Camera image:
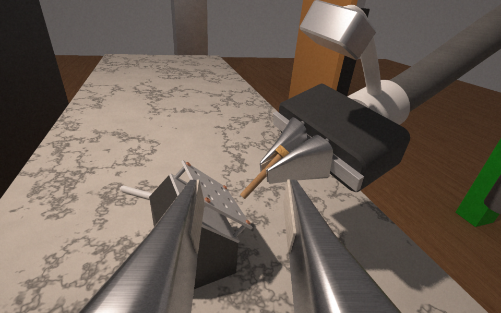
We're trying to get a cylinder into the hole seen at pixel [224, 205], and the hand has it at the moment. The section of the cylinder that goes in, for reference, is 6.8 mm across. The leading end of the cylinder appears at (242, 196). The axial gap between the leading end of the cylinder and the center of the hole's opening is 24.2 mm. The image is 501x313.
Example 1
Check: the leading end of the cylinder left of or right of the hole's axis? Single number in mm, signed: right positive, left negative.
7
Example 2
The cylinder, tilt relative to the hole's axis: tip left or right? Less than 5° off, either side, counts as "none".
none
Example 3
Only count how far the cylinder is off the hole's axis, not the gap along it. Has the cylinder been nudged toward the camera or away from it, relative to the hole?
Toward it
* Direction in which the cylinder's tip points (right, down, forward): [-0.68, 0.73, 0.07]
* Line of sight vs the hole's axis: 75°
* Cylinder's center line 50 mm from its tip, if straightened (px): (278, 158)
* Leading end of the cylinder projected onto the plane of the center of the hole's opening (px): (225, 214)
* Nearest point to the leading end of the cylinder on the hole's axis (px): (240, 188)
